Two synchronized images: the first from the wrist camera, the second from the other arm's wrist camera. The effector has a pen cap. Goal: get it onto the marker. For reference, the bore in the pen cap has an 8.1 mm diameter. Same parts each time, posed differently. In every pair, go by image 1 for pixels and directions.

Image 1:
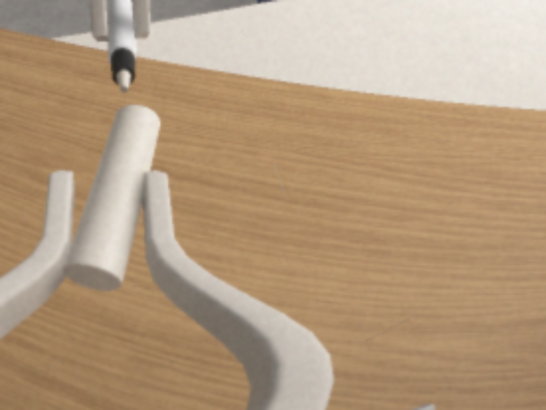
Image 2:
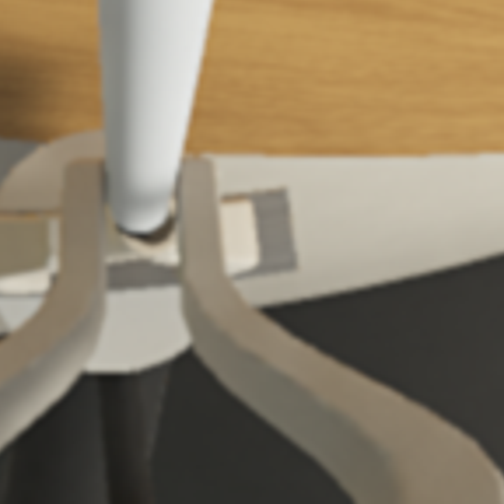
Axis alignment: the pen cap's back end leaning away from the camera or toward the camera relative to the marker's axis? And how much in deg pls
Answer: Away, 9 degrees
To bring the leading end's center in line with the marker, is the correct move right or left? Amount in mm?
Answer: Left, 2.8 mm
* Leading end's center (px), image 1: [137, 120]
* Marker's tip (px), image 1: [124, 89]
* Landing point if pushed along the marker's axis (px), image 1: [135, 98]

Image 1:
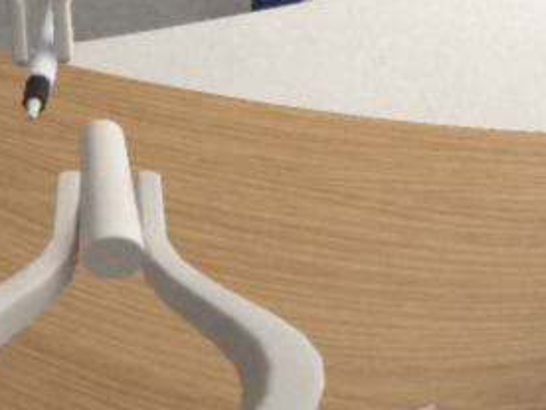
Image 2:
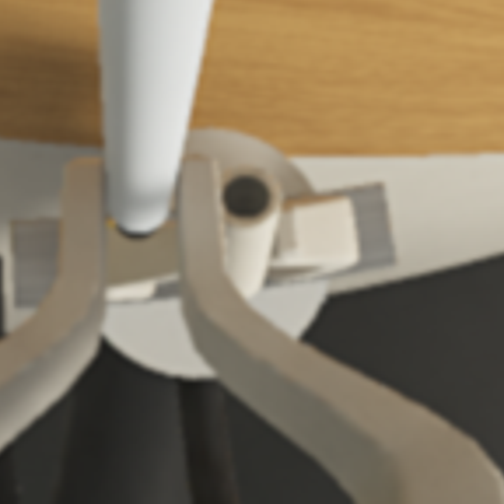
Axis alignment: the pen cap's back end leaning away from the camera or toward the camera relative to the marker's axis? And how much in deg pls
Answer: Toward, 8 degrees
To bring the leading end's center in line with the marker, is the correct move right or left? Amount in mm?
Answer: Left, 18.6 mm
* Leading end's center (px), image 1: [101, 138]
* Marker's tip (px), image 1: [30, 118]
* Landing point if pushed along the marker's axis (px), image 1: [101, 132]

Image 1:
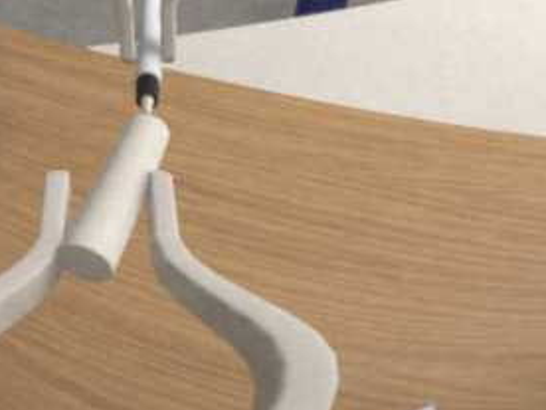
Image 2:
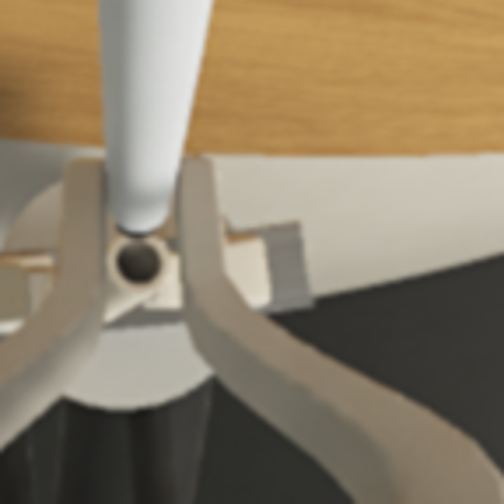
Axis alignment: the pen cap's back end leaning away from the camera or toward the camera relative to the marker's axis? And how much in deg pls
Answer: Toward, 1 degree
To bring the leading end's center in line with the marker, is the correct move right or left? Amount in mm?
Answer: Left, 0.4 mm
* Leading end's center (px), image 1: [147, 131]
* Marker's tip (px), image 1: [146, 114]
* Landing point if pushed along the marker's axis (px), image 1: [148, 104]

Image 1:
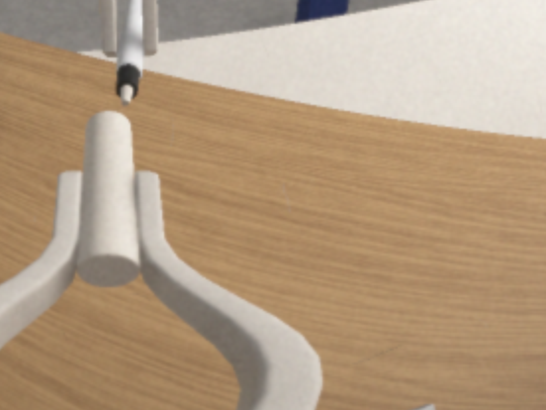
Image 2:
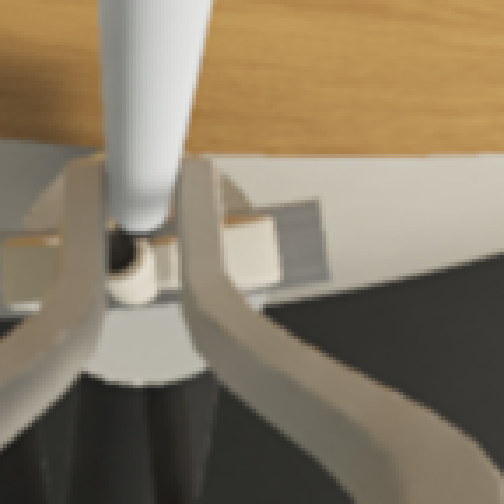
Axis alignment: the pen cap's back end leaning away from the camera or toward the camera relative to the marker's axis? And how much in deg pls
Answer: Away, 2 degrees
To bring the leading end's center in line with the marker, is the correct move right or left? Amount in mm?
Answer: Right, 3.6 mm
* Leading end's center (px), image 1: [108, 128]
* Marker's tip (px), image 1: [125, 103]
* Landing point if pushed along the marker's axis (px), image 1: [112, 100]

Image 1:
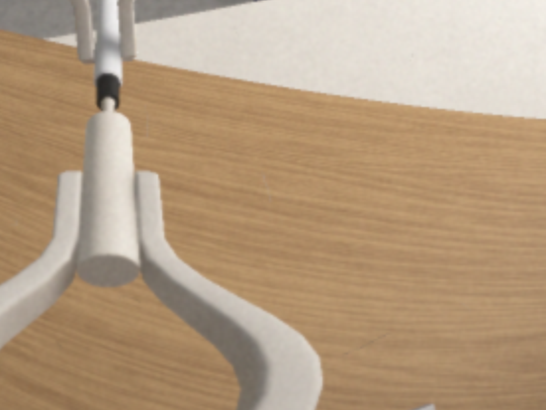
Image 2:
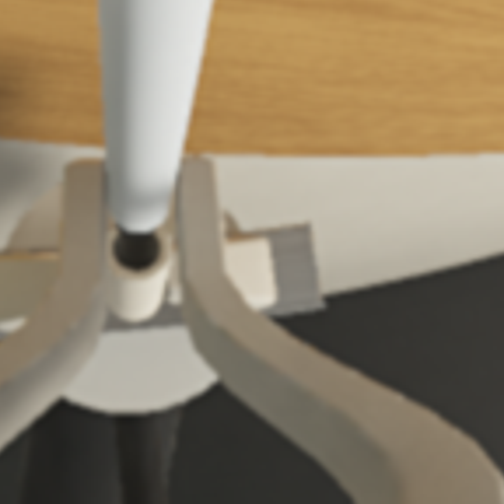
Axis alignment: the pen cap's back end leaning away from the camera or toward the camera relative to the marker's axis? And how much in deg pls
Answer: Toward, 2 degrees
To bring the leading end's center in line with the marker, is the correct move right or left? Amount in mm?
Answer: 0.0 mm
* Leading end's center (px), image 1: [108, 128]
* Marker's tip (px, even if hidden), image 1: [107, 117]
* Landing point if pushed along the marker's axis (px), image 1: [108, 112]
